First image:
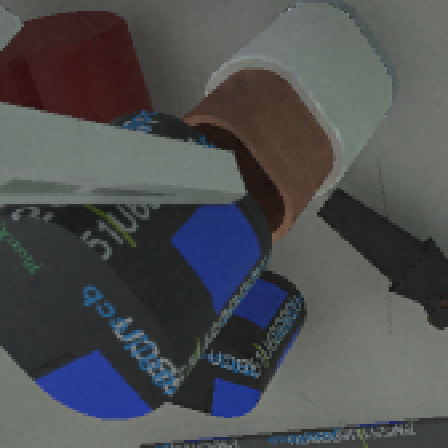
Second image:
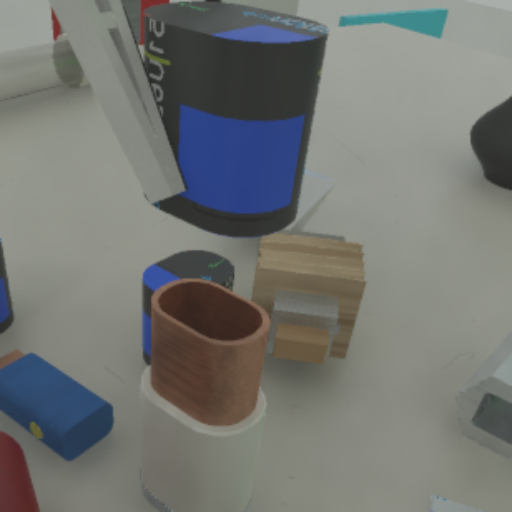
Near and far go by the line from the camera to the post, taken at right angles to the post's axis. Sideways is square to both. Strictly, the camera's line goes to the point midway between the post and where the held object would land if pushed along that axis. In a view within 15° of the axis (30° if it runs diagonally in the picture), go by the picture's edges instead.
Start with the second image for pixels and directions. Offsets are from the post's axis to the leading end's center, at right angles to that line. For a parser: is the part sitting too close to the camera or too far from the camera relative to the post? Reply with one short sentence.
It is too far from the camera.
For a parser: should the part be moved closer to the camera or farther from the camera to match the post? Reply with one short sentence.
It should be moved closer to the camera.
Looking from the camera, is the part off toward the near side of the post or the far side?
Far side
